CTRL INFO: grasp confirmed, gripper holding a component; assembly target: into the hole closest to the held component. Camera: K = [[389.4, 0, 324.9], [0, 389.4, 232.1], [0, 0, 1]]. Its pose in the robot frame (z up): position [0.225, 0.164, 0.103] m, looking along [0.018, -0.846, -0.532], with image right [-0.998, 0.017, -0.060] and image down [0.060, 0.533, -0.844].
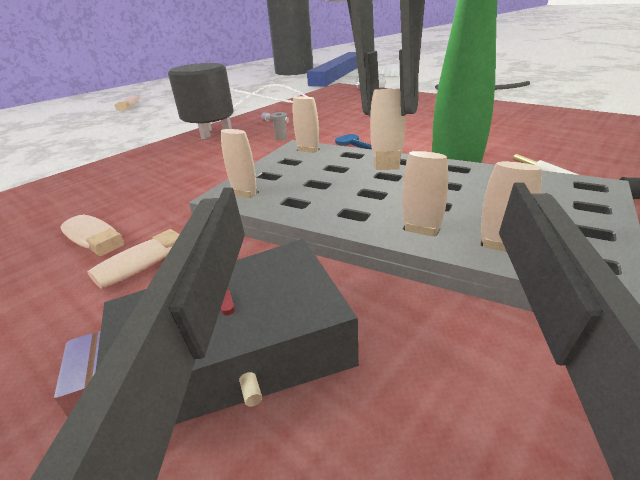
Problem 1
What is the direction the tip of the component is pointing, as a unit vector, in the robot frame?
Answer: [0.03, 0.27, -0.96]
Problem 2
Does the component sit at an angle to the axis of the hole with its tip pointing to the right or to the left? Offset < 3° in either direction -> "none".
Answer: none
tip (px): [387, 169]
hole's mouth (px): [387, 176]
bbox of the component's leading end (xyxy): [374, 167, 399, 170]
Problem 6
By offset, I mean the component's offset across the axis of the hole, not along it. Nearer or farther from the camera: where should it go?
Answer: farther
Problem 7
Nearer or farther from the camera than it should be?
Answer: nearer
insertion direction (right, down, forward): [0.06, 0.84, 0.53]
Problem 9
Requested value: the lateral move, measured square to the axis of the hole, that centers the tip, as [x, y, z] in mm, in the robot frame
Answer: [-1.2, -4.4, 0.0]
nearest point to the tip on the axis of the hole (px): [388, 165]
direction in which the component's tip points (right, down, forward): [0.03, 0.96, 0.28]
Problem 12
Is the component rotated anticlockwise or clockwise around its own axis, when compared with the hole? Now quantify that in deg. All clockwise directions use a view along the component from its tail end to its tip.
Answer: 28° anticlockwise
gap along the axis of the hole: 6.5 mm
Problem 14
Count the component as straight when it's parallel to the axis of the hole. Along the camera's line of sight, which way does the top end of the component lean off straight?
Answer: Away from the camera
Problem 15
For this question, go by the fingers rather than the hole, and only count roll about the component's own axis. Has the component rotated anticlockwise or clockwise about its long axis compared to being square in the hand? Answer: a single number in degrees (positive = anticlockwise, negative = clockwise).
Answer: 28
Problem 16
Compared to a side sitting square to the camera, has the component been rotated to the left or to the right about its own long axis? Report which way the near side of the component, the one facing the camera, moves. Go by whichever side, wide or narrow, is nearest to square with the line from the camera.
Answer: right
